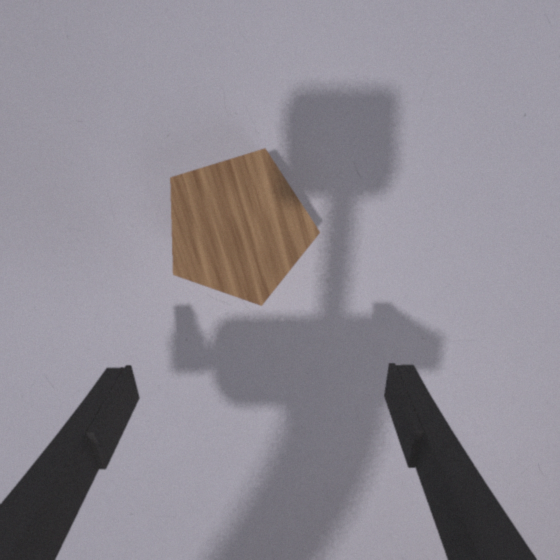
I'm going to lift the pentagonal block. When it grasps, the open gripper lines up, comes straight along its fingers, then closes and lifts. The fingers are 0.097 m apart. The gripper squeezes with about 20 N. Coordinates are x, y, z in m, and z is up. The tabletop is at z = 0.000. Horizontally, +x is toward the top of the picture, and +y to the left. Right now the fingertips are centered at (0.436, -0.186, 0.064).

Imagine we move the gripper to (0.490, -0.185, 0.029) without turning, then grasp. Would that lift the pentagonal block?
Yes

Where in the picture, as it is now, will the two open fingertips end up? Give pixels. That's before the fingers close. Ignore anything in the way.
(155, 234) and (370, 231)

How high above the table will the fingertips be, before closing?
0.029 m
